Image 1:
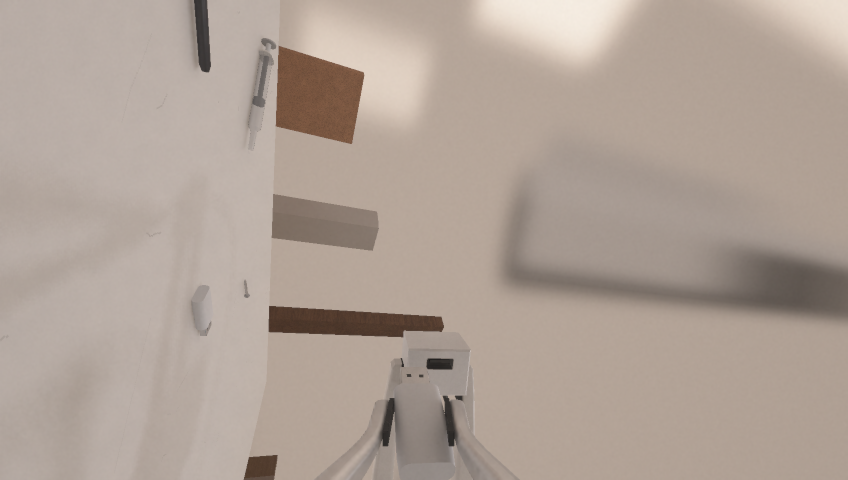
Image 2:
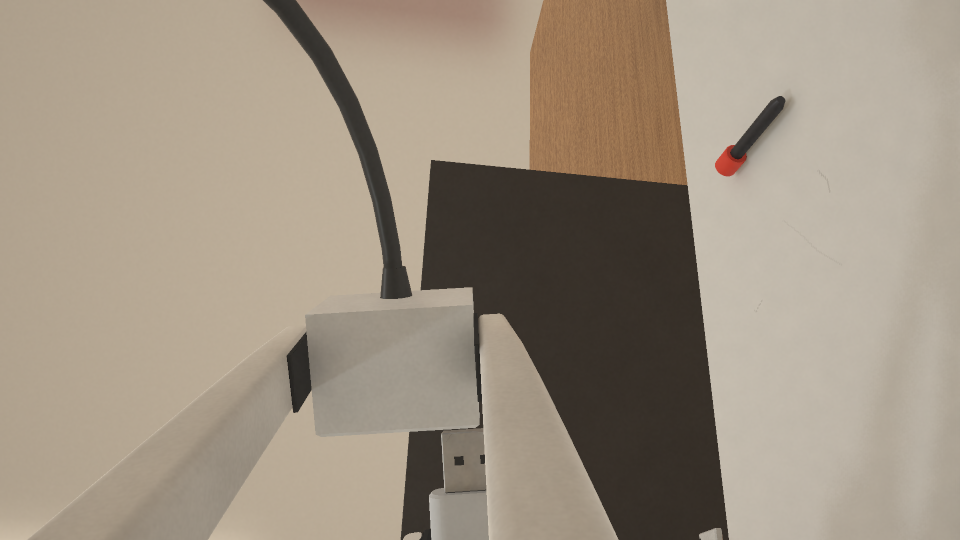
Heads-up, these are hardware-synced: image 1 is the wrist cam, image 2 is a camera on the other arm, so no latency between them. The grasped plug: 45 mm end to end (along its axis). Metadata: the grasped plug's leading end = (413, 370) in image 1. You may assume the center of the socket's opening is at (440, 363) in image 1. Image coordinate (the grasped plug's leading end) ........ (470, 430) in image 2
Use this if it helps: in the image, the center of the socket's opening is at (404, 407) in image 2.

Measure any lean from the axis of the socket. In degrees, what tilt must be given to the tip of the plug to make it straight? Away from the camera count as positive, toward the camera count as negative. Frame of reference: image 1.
+11°
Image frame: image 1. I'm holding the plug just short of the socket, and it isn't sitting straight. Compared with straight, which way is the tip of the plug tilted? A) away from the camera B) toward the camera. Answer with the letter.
B
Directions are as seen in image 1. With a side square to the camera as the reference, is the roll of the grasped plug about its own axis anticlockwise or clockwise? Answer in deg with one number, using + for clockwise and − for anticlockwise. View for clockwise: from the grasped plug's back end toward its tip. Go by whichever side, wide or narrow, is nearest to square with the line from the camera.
13
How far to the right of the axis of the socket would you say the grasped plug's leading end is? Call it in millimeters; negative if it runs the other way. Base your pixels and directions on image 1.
-13
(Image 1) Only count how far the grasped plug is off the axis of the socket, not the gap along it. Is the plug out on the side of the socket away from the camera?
No
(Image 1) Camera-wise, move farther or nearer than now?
Farther
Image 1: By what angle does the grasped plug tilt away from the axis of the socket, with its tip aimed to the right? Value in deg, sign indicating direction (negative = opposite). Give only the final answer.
5
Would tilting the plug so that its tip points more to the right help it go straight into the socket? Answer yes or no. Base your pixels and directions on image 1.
no
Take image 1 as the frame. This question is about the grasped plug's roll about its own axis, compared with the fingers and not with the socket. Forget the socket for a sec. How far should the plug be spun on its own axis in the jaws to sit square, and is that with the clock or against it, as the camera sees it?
7 degrees against the clock
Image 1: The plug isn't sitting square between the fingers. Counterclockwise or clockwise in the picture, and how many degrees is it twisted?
Clockwise, 7°
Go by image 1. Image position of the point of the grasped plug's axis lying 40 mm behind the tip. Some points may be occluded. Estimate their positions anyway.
(425, 456)
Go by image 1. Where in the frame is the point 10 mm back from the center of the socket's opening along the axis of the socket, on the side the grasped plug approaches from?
(444, 374)
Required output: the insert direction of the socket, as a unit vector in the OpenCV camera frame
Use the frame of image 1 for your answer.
[-0.16, -0.07, 0.98]
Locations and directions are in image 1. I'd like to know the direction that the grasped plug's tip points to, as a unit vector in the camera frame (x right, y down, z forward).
[-0.13, -0.29, 0.95]
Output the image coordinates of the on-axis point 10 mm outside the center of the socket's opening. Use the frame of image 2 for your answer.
(407, 453)
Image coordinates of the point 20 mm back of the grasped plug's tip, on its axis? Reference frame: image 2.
(476, 529)
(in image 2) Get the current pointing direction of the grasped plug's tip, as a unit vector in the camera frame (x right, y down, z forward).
[-0.07, -0.99, 0.10]
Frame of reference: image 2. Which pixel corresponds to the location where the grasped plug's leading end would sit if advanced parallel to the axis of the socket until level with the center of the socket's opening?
(468, 404)
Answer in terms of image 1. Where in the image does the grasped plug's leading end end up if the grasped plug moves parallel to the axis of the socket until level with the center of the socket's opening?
(411, 365)
